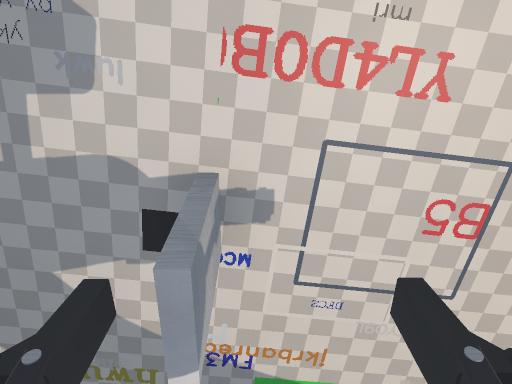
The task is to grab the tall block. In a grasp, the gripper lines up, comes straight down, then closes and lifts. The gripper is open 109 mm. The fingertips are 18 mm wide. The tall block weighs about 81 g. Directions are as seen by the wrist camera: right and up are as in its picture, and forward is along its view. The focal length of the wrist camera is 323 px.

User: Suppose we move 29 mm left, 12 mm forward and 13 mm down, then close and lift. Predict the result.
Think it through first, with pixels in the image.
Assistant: Open fingertips: [56, 319] and [313, 318]
Their height above the table: 98 mm
Way in: clear.
The fingers overlap it by 7 mm from their tips.
Width at the pads: 13 mm
Once gripped, the pads press on it head-on.
Weight: about 81 g
Center of mass: [198, 257], 0 mm horizontally from the middle of where it's gripped
The pads can hold that.
Answer: It's held firmly, and lifts cleanly.
